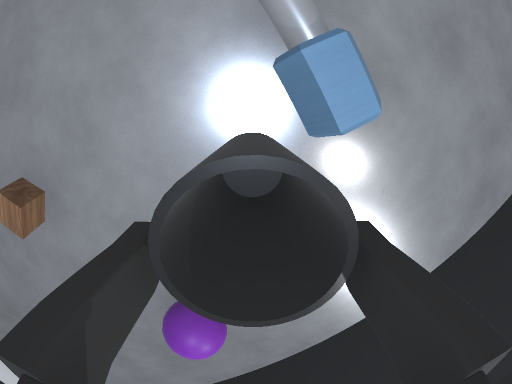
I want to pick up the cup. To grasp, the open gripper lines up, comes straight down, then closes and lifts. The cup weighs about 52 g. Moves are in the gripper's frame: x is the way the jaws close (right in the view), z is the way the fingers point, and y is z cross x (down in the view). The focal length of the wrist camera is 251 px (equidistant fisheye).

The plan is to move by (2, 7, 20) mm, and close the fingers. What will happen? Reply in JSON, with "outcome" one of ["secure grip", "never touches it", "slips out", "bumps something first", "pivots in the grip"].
{"outcome": "secure grip"}
